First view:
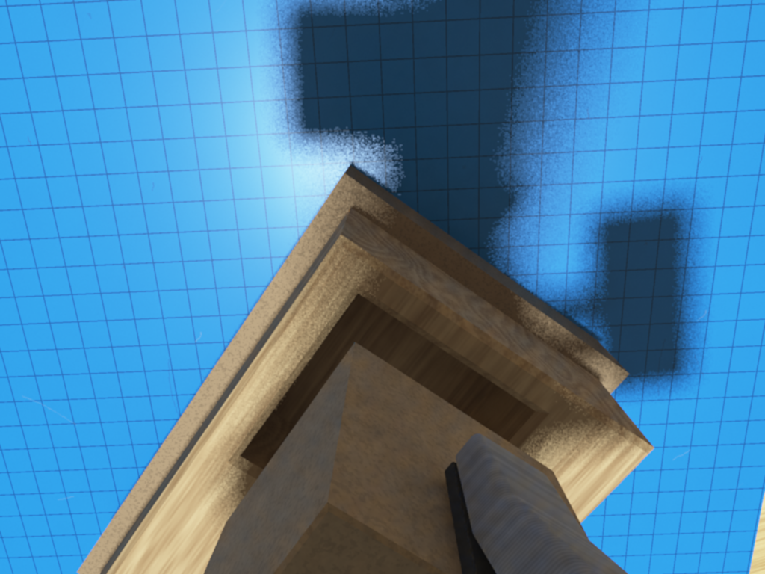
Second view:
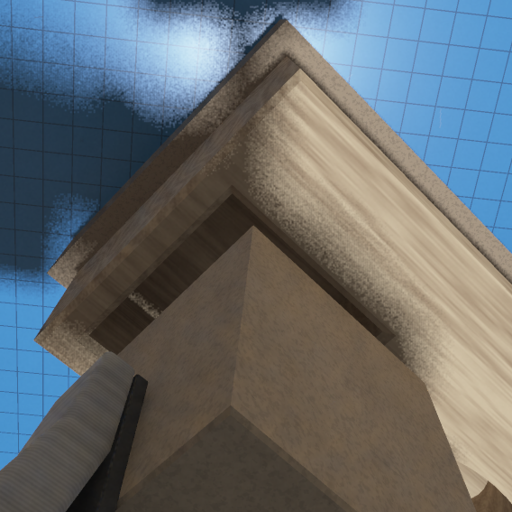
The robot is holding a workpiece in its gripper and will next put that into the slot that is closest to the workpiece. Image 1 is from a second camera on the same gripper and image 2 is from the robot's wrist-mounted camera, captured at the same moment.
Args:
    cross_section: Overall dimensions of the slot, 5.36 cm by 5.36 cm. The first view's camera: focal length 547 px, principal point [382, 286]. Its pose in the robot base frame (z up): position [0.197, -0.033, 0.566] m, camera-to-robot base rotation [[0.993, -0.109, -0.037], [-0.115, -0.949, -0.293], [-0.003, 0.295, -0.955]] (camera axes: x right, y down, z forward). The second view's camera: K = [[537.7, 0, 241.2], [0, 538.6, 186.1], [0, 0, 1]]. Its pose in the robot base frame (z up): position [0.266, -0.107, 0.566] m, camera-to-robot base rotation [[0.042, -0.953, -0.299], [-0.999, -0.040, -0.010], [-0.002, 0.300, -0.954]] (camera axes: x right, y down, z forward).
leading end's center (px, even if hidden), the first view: [386, 495]
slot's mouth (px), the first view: [385, 438]
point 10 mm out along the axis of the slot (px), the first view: [385, 462]
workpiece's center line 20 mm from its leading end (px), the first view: [386, 559]
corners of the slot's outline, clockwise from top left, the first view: [357, 295], [537, 415], [409, 559], [238, 460]
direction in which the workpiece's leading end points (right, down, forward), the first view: [0.01, -0.23, 0.97]
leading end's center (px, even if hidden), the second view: [256, 377]
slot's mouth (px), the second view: [235, 337]
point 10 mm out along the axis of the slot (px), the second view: [234, 361]
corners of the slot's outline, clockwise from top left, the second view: [86, 339], [232, 196], [384, 336], [237, 457]
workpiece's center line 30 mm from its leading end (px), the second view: [249, 486]
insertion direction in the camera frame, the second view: [0.00, -0.30, 0.95]
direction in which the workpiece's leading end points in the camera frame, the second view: [0.07, -0.29, 0.95]
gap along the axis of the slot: 15.2 mm
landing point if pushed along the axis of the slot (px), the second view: [255, 339]
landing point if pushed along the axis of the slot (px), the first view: [386, 455]
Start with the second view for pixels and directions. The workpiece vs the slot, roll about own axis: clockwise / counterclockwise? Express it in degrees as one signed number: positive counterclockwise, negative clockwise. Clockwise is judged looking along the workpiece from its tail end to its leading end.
1
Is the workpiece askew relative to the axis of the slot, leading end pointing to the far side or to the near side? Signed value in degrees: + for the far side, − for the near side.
0
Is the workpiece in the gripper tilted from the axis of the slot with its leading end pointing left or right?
right
